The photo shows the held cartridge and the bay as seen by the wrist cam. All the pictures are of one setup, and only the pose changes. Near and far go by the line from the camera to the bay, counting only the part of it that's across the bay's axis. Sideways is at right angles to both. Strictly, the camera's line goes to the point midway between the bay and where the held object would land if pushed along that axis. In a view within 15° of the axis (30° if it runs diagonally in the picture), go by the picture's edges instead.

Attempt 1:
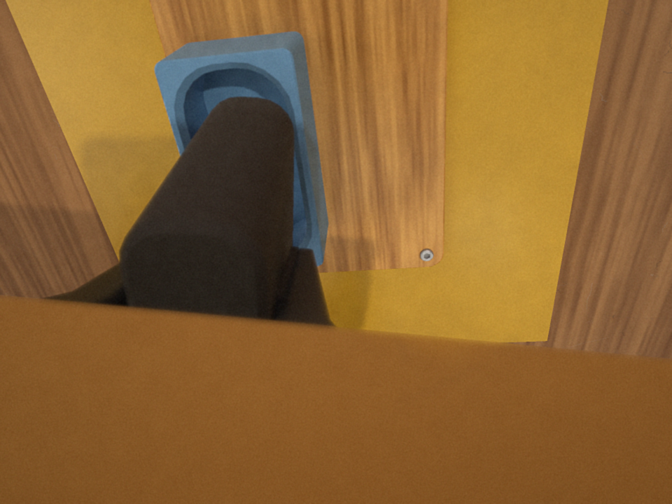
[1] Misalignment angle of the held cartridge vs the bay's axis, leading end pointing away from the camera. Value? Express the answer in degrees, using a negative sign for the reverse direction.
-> +2
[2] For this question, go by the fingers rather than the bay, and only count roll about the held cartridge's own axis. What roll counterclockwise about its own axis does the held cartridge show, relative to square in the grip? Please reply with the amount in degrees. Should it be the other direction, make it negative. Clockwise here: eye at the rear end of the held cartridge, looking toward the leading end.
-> 0
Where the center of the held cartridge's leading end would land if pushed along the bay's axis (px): (259, 179)
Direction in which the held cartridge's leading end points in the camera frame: [0.00, -0.55, 0.83]

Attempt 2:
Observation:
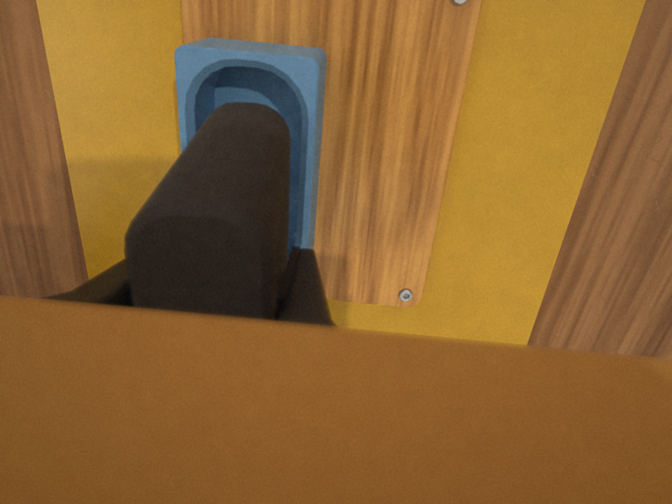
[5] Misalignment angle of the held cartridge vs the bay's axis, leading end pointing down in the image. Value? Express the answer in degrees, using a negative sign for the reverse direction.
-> -2
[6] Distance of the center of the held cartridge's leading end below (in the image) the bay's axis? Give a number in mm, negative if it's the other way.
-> +4
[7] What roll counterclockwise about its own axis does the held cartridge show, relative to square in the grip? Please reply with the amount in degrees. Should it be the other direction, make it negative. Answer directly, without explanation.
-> 0
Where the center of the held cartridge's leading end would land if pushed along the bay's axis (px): (251, 193)
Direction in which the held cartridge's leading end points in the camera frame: [-0.04, -0.50, 0.86]

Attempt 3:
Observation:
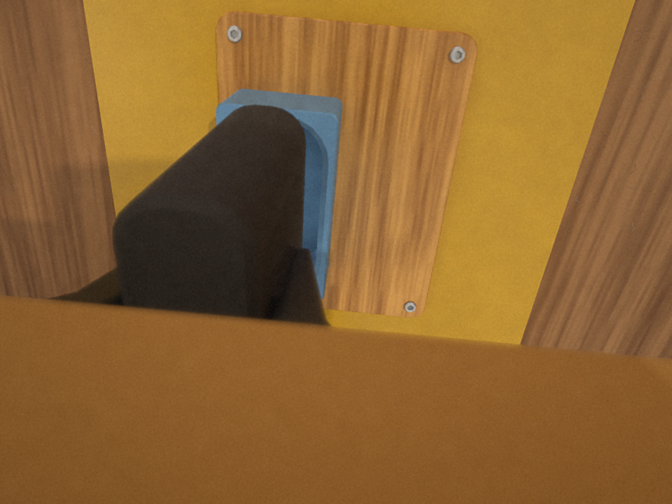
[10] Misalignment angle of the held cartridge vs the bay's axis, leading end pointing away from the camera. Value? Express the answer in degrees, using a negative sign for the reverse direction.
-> 0
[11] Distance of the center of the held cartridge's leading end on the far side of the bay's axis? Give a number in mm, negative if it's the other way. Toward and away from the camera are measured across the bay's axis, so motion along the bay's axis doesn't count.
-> -10
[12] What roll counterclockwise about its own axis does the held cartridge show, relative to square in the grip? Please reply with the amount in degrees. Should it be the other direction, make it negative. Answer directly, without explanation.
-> 0
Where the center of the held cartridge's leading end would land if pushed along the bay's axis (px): (276, 176)
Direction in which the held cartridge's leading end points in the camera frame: [0.07, -0.48, 0.88]

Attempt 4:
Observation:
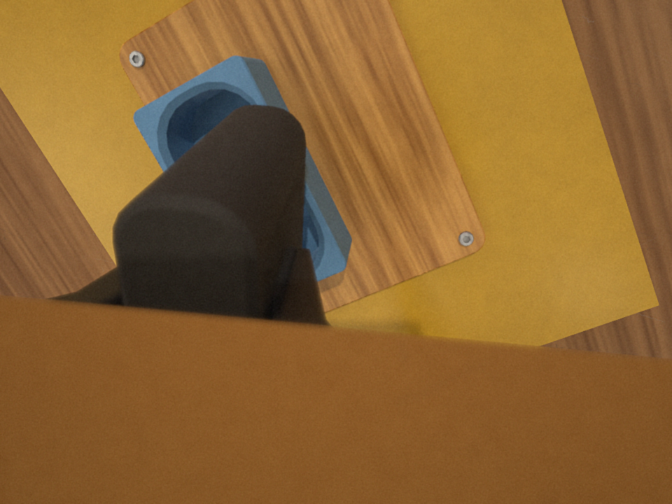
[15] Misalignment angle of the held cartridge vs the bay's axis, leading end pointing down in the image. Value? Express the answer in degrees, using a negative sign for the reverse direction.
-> -9
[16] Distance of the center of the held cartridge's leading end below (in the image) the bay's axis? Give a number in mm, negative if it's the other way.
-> 0
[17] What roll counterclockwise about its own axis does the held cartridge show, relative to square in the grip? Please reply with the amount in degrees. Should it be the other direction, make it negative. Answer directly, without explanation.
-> 0
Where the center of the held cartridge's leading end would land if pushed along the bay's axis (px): (268, 196)
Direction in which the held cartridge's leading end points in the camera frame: [0.07, -0.48, 0.88]

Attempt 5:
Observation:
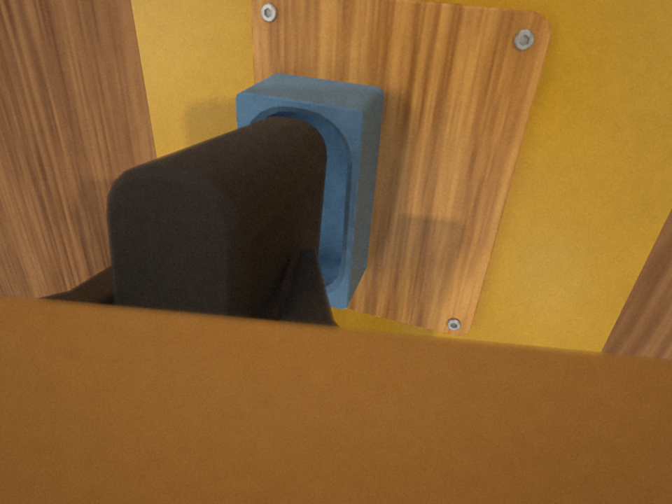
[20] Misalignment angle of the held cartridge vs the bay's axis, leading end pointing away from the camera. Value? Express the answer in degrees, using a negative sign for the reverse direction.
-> +12
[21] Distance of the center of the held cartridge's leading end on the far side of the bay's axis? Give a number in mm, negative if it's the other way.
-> -3
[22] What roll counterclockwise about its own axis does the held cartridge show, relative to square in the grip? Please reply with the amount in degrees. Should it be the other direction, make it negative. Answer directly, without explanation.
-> -1
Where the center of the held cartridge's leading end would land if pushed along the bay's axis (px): (295, 199)
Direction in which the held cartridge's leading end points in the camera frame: [0.19, -0.37, 0.91]

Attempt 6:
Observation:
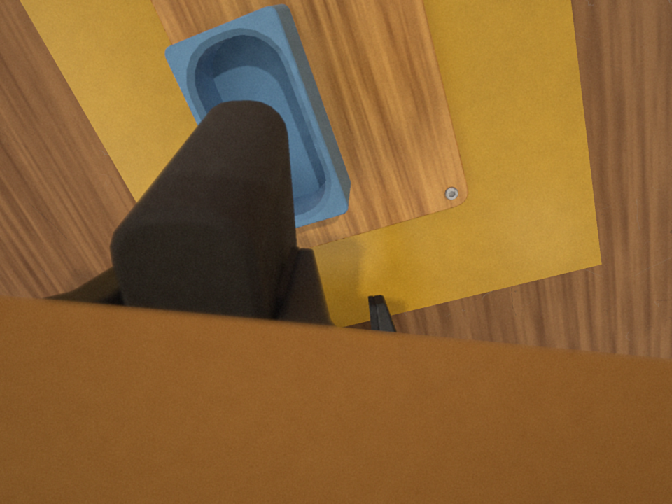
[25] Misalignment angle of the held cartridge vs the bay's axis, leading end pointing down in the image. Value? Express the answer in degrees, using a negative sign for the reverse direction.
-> -3
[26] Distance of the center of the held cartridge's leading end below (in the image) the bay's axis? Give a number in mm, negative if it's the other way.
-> +8
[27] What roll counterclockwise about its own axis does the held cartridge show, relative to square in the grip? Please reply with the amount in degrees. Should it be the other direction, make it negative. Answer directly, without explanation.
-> +5
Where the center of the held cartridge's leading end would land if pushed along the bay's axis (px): (271, 164)
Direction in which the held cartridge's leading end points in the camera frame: [-0.01, -0.52, 0.85]
